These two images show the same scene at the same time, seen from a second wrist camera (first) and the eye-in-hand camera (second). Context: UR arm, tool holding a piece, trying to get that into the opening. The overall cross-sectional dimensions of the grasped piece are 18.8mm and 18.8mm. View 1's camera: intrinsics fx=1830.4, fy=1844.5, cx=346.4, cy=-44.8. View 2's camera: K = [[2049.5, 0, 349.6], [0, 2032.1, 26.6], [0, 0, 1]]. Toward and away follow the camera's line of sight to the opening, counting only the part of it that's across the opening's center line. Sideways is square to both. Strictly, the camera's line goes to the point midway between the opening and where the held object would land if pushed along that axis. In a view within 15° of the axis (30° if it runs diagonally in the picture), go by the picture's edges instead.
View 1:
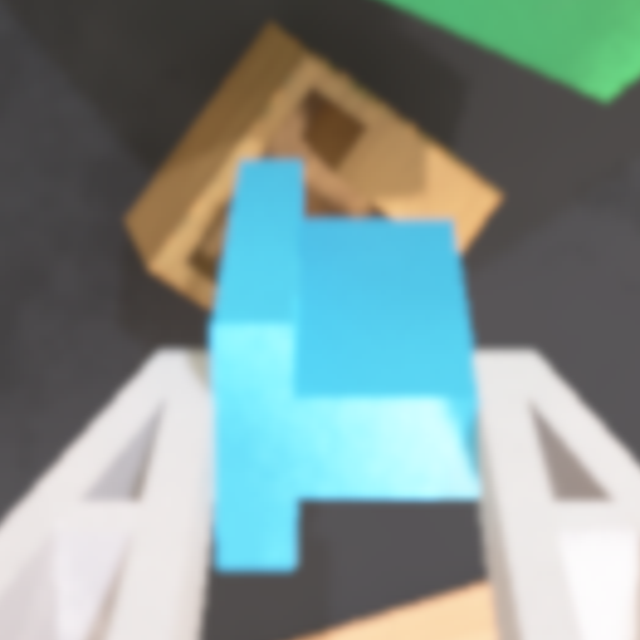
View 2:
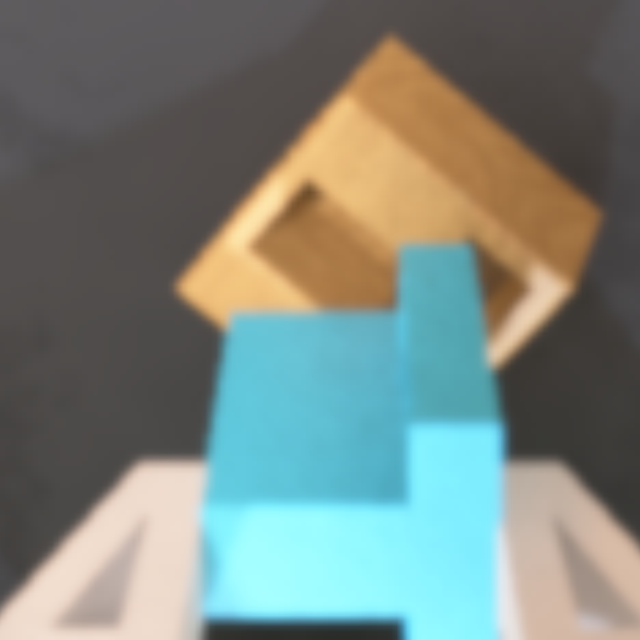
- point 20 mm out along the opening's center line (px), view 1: (389, 301)
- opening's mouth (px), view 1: (330, 232)
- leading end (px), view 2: (350, 355)

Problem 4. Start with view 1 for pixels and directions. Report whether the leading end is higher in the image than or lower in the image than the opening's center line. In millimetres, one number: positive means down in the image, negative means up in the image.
-0.7

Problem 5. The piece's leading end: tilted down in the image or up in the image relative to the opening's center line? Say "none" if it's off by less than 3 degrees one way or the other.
up
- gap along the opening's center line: 10.5 mm
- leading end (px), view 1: (346, 260)
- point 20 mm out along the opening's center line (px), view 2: (301, 402)
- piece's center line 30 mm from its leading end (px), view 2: (350, 534)
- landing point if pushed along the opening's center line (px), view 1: (318, 226)

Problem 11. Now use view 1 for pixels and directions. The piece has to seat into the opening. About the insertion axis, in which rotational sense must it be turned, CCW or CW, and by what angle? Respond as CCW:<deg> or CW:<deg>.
CW:38

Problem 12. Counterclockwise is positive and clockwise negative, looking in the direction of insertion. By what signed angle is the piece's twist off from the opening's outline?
+38°
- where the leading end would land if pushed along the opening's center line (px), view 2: (382, 298)
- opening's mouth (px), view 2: (368, 290)

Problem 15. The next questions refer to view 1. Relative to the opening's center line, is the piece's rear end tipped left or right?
left

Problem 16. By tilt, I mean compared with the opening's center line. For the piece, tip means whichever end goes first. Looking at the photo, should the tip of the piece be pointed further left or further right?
It should be pointed further left.
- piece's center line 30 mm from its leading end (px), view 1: (346, 423)

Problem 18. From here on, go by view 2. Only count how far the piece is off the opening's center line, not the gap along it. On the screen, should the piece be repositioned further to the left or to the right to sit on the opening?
It should be repositioned further to the left.
